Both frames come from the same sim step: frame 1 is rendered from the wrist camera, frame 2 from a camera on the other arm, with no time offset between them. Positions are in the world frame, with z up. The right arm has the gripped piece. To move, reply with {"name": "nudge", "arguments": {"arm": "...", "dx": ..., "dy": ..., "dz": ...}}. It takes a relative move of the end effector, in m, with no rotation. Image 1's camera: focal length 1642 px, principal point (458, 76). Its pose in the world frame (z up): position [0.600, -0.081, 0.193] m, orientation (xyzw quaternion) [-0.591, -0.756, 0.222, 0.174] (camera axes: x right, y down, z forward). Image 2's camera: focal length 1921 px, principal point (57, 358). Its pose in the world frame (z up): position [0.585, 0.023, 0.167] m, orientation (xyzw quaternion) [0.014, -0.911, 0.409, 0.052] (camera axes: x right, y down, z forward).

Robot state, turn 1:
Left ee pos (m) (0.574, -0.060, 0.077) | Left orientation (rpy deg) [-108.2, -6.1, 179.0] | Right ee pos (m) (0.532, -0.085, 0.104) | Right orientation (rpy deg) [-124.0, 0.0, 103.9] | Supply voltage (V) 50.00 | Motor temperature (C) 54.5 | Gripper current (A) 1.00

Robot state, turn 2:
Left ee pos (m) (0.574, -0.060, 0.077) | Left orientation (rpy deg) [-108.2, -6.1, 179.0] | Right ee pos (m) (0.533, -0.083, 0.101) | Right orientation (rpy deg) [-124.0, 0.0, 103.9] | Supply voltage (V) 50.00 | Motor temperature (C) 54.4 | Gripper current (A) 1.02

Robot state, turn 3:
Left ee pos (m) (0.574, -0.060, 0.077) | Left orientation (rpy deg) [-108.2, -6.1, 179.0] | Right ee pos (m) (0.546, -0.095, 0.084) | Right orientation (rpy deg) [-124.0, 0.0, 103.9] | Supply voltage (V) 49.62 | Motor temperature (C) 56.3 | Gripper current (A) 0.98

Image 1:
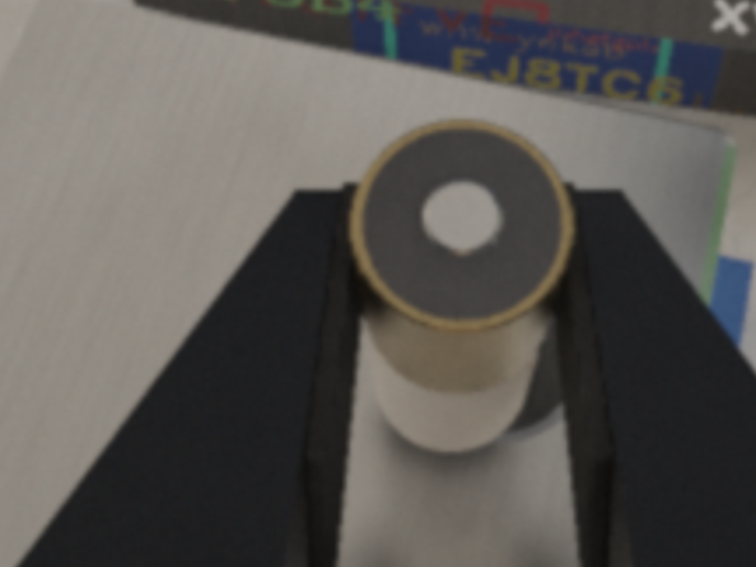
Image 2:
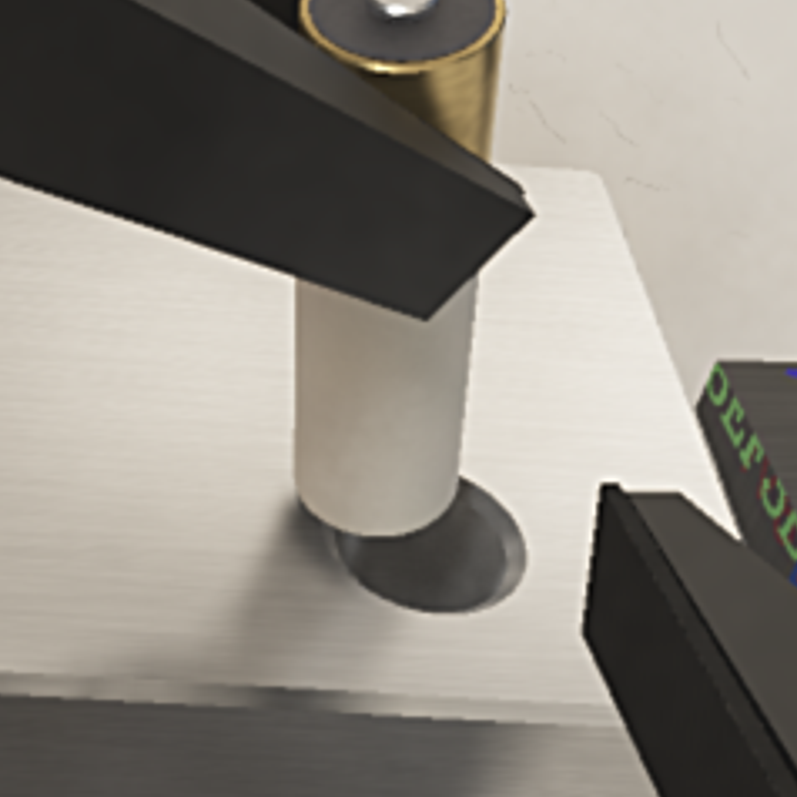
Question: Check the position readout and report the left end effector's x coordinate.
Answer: 0.574 m
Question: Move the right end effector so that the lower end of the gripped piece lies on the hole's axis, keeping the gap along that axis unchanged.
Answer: {"name": "nudge", "arguments": {"arm": "right", "dx": -0.005, "dy": 0.003, "dz": 0.000}}
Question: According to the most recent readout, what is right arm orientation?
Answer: [-124.0, 0.0, 103.9]
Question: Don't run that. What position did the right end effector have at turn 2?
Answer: (0.533, -0.083, 0.101)
